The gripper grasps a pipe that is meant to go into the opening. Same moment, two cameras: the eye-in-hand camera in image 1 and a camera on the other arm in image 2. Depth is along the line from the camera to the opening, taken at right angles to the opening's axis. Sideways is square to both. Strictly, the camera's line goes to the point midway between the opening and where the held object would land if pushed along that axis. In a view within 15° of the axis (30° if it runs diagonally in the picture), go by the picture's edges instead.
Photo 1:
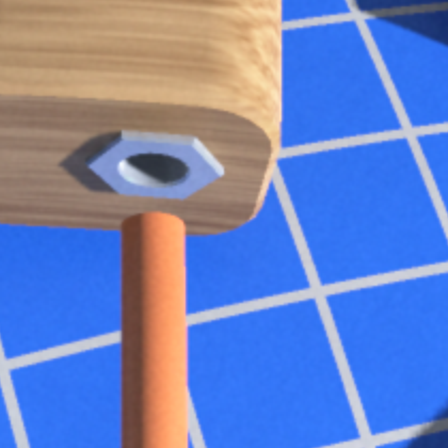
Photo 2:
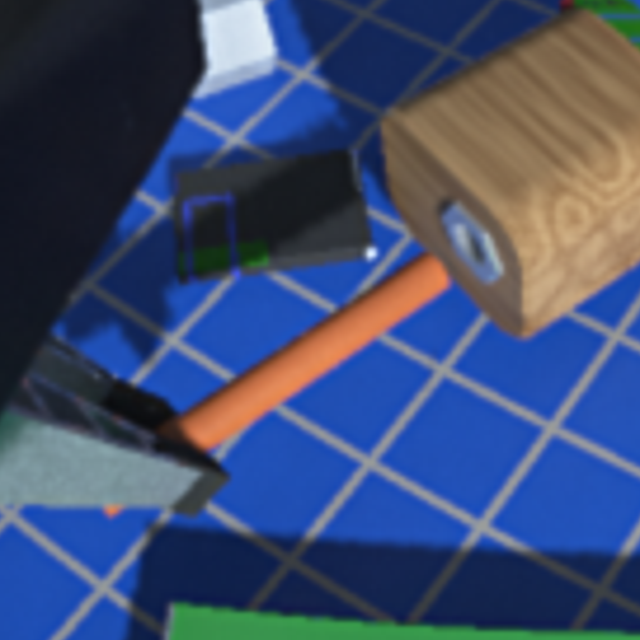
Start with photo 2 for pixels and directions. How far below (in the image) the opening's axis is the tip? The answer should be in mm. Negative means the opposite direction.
0.5
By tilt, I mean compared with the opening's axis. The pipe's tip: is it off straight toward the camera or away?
Away, by 3°.
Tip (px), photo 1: (152, 226)
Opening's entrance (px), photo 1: (154, 170)
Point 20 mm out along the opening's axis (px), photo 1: (145, 308)
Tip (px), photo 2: (434, 269)
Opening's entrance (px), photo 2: (469, 245)
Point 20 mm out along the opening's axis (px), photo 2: (380, 299)
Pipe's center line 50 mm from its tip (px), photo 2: (212, 420)
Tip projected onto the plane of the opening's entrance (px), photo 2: (469, 248)
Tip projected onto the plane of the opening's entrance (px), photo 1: (155, 173)
